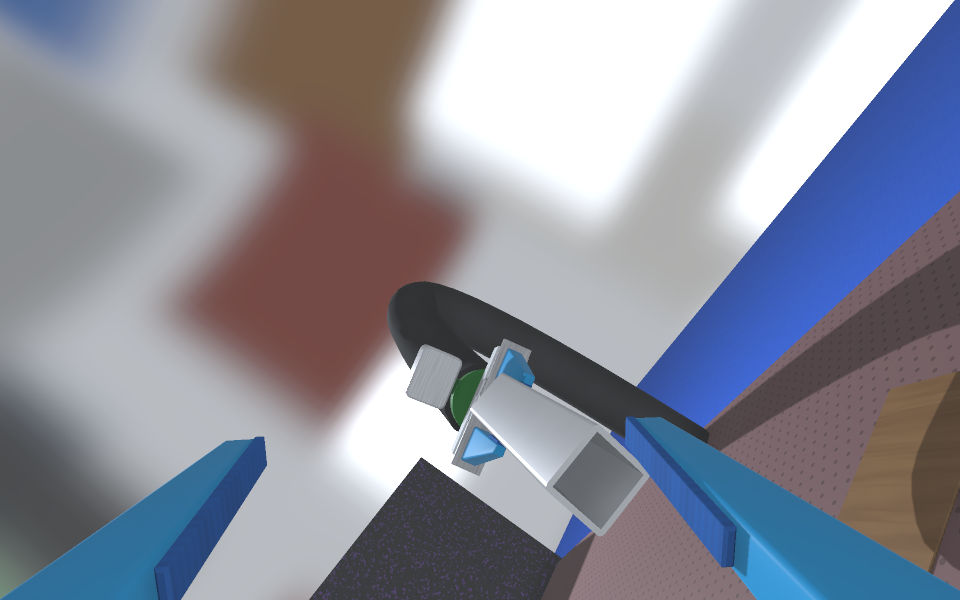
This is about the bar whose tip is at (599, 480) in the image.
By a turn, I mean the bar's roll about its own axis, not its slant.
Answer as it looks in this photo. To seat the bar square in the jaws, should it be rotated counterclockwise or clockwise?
Counterclockwise
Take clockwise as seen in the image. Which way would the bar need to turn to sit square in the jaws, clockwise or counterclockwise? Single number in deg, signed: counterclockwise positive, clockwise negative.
17
